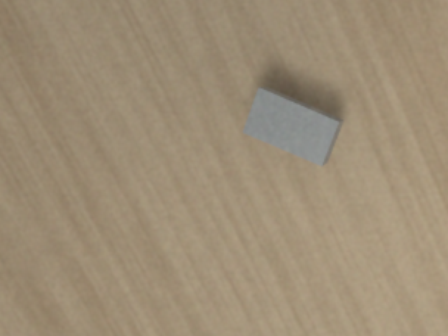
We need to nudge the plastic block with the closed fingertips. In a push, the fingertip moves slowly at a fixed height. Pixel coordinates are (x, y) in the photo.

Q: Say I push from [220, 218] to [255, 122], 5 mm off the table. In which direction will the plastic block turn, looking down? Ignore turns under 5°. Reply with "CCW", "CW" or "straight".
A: CW

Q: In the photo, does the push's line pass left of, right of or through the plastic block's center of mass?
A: Left of it

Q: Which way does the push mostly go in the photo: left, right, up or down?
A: up
